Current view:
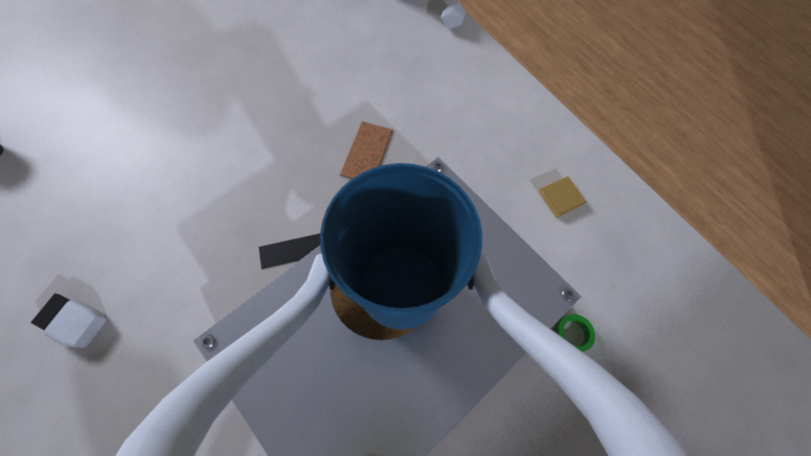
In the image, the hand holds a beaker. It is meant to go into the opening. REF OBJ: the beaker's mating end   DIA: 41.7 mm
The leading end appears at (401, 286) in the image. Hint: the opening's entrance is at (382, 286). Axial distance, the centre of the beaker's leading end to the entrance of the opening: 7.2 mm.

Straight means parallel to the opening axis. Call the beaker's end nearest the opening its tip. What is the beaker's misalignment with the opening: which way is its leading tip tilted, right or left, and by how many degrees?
Right, 2 degrees
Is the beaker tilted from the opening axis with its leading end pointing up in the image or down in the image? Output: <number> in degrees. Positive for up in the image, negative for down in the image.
0
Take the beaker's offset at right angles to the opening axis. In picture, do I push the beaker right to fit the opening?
No
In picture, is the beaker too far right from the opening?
Yes
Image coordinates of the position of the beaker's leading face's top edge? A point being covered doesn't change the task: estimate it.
(401, 246)
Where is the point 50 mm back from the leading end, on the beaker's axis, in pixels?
(401, 255)
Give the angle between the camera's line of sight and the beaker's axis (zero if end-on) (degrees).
13°
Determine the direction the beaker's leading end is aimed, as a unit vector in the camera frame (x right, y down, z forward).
[0.00, 0.38, 0.93]
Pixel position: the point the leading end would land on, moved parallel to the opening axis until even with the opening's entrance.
(400, 289)
